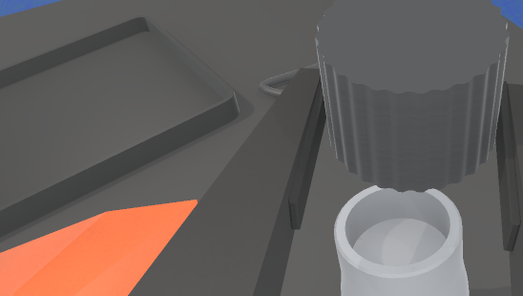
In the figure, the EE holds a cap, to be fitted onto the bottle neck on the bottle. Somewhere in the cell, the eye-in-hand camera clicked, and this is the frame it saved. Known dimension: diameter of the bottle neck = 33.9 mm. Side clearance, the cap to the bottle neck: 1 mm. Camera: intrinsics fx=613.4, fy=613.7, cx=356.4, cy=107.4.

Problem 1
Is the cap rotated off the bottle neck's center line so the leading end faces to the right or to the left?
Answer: Left
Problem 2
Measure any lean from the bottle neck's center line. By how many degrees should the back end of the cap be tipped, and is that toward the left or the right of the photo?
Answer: 3°, toward the left.
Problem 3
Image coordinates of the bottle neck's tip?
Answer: (397, 223)
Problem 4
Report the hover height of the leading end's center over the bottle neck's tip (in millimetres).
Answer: 27 mm
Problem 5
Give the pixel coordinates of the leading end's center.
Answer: (411, 126)
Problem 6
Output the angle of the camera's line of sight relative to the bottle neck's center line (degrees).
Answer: 43°
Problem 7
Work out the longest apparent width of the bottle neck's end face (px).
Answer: 123 px
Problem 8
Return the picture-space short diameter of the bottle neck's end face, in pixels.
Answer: 92 px
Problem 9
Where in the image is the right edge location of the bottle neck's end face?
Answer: (458, 218)
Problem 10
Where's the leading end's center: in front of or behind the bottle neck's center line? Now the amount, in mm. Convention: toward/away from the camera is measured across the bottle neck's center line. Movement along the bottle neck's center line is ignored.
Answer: Behind, 6 mm
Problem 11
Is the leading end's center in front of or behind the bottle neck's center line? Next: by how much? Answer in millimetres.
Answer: Behind, 6 mm
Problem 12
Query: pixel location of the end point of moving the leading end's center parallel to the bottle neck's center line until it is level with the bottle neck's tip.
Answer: (418, 205)
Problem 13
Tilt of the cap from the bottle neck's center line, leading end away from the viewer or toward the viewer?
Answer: Away
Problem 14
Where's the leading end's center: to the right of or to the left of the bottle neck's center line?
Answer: Right
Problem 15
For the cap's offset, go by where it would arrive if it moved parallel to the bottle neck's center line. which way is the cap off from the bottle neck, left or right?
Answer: right
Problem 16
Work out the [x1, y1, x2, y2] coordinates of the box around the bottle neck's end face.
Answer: [336, 181, 459, 273]
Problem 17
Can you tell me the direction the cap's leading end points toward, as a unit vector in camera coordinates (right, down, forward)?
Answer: [0.07, 0.72, 0.69]
